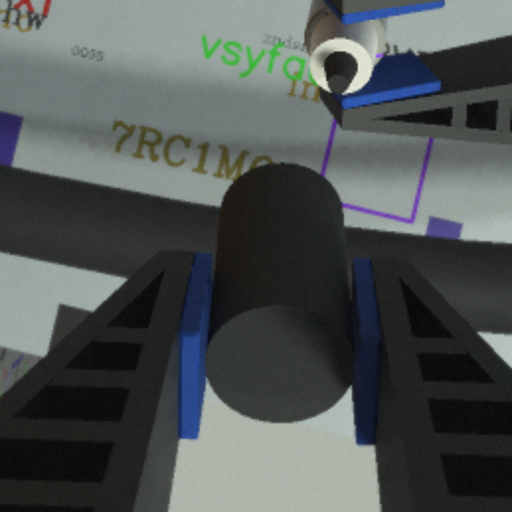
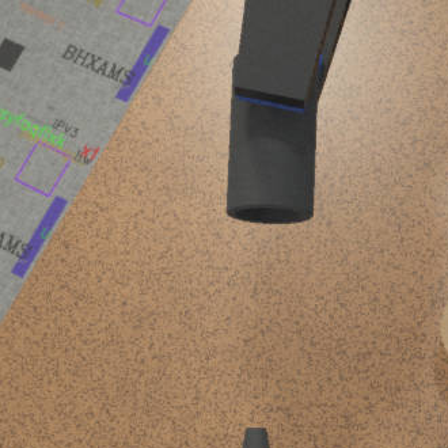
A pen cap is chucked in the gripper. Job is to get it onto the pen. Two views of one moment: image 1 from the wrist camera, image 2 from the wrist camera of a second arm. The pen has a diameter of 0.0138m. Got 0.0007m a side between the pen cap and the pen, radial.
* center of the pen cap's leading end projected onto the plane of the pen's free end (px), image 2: (267, 429)
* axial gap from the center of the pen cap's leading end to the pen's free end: 46.4 mm
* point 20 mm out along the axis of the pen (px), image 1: (329, 139)
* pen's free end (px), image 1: (338, 84)
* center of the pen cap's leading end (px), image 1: (281, 214)
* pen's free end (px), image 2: (256, 428)
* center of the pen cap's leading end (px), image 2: (269, 215)
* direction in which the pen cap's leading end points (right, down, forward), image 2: [-0.04, 1.00, -0.07]
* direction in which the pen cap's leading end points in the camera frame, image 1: [0.01, -0.42, 0.91]
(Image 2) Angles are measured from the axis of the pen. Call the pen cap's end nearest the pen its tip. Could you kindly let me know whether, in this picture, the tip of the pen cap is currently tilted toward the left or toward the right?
The tip is tilted toward the left.
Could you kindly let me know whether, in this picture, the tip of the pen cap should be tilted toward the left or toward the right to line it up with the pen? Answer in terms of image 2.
The tip should be tilted toward the right.
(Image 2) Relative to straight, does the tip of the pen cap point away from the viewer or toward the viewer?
away
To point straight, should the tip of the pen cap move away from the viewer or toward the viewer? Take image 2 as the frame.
toward
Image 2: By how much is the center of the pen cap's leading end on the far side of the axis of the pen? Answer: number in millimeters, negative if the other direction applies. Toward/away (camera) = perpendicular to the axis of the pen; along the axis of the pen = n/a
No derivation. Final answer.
5.3
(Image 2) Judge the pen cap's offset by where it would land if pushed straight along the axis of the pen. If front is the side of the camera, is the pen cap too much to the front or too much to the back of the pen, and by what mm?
Too much to the back, 5.3 mm.
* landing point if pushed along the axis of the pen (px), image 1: (310, 72)
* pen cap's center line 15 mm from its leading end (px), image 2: (272, 148)
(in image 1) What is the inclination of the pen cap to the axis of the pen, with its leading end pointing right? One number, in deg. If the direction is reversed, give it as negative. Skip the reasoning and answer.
-6
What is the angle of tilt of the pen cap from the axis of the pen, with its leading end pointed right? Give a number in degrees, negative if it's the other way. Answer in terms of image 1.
-6
